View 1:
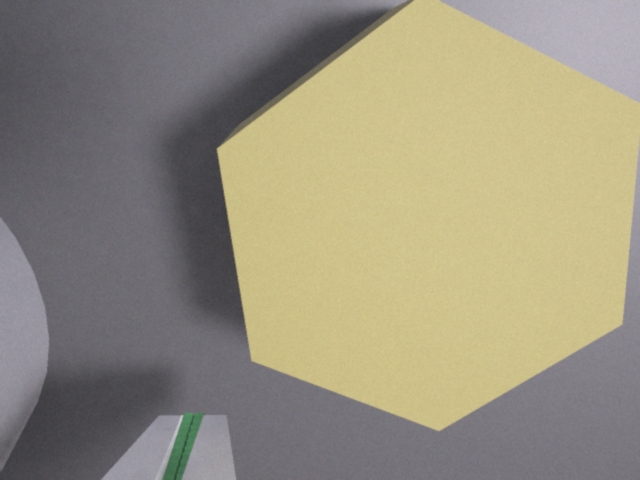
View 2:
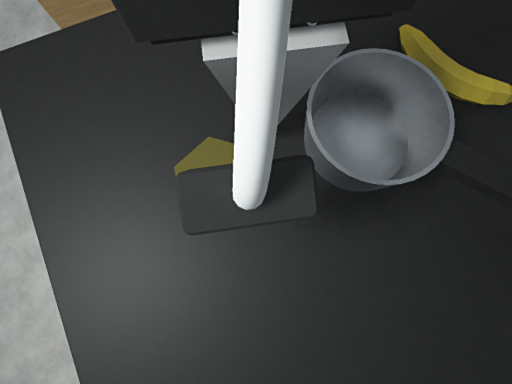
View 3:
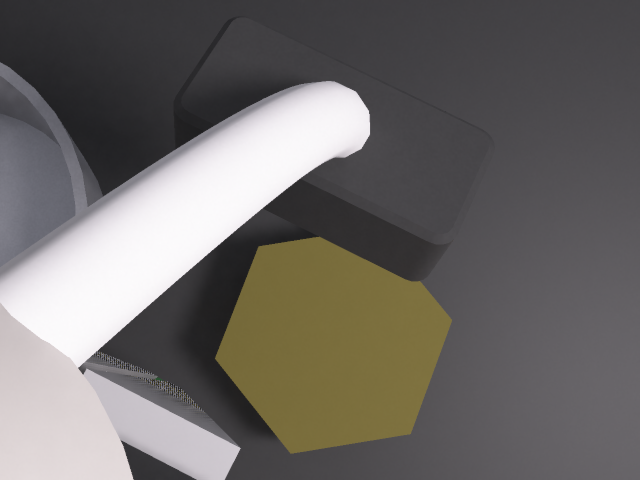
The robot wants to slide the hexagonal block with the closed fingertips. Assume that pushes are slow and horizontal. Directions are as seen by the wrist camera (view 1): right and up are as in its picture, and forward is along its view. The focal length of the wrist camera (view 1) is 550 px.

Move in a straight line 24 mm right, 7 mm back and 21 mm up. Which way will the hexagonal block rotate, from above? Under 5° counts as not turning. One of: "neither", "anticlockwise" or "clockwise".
neither
